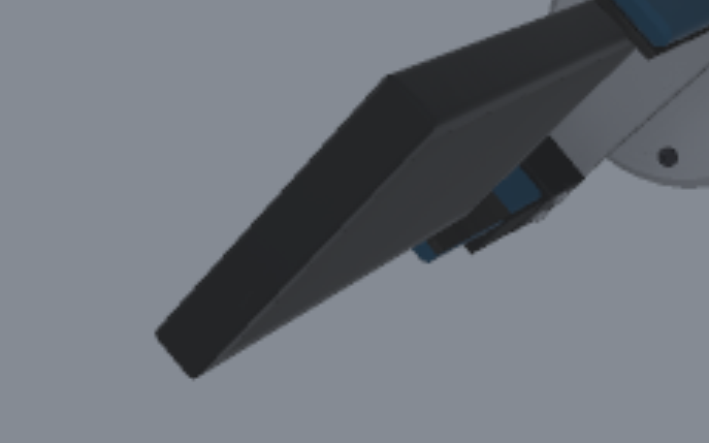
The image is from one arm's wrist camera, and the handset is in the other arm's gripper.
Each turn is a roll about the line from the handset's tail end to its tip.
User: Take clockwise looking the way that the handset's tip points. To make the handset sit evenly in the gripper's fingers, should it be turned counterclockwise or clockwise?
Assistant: Counterclockwise

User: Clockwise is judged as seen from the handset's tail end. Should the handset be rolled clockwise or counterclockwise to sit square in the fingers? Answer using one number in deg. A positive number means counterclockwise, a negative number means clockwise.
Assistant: 2

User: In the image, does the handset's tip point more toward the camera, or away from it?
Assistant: Toward
